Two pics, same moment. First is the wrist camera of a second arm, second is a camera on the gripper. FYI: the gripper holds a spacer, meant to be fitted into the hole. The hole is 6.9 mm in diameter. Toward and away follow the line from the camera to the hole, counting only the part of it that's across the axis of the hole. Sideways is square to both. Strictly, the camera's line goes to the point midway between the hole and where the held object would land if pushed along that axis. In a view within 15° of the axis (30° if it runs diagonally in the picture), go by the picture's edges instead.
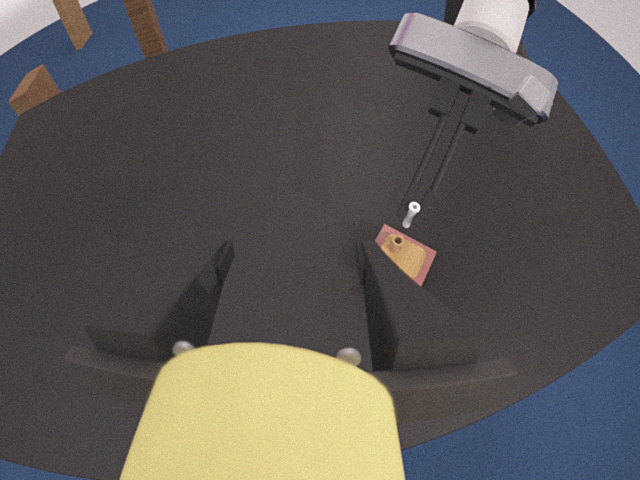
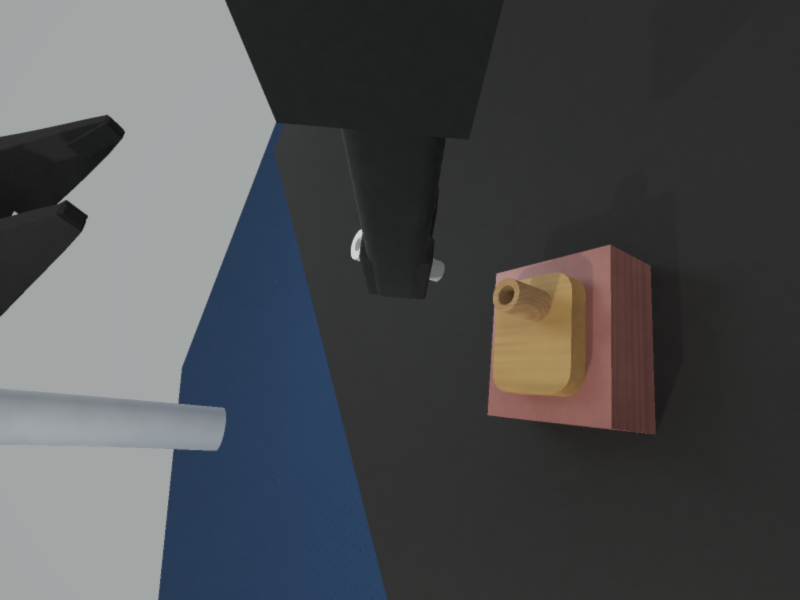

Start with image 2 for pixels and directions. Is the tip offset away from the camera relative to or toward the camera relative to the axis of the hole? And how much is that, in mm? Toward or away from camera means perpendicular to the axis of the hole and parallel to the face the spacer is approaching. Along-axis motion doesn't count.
0 mm

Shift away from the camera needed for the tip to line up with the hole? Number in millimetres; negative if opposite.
0

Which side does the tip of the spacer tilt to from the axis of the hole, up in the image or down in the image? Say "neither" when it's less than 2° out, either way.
neither
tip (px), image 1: [406, 224]
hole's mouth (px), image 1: [398, 240]
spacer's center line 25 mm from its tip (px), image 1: [413, 208]
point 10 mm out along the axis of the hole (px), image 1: [400, 235]
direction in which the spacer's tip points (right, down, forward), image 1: [0.00, 0.44, 0.90]
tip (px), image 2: [437, 271]
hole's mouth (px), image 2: [505, 294]
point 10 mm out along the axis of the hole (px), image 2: [484, 287]
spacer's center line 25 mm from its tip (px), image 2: [367, 247]
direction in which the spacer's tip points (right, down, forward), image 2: [0.82, 0.23, 0.52]
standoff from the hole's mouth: 30 mm
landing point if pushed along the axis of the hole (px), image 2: [505, 294]
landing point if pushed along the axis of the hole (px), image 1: [398, 240]
